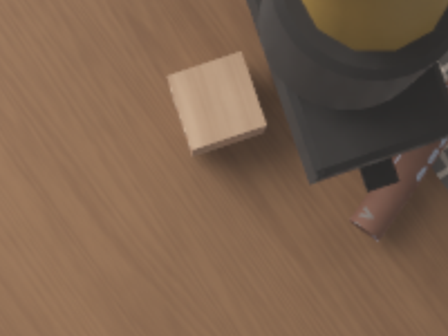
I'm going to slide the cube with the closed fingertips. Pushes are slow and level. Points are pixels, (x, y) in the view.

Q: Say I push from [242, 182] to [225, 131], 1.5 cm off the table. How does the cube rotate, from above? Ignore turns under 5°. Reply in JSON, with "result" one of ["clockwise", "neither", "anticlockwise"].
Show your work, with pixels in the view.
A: In the view, it goes mostly up.
The center of mass is at [216, 105].
The push's line passes through the center of mass.
Pushing up, through the center of mass, slides it with almost no turn.
Answer: {"result": "neither"}
